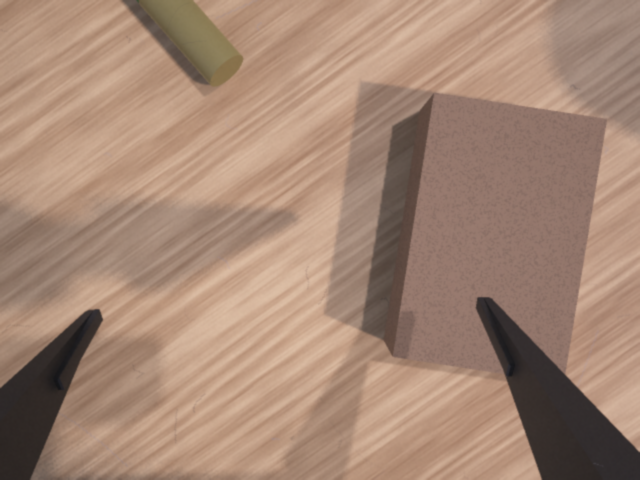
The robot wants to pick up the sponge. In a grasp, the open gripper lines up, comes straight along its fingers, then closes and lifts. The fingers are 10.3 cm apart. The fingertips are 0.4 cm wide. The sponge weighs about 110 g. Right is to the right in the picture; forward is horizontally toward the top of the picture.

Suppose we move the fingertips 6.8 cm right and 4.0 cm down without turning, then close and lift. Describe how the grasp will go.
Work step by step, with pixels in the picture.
Open fingertips: [341, 295] and [632, 286]
Their height above the table: 2.0 cm
Way in: clear.
The fingers overlap it by 0.8 cm from their tips.
Width at the pads: 6.1 cm
Once gripped, the pads press on it about 10° from head-on.
Weight: about 110 g
Center of mass: [486, 238]
The pads can hold that.
Answer: It's held firmly, and lifts cleanly.

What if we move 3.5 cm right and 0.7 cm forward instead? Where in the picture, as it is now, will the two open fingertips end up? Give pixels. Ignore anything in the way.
[227, 287] and [602, 275]

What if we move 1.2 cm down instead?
[119, 307] and [463, 296]

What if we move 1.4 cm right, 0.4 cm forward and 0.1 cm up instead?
[149, 299] and [527, 287]

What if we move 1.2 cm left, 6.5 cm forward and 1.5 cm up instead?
[23, 59] and [447, 44]

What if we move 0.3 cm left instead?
[90, 313] and [464, 302]

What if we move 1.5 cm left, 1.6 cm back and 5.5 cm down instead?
[127, 329] and [391, 321]
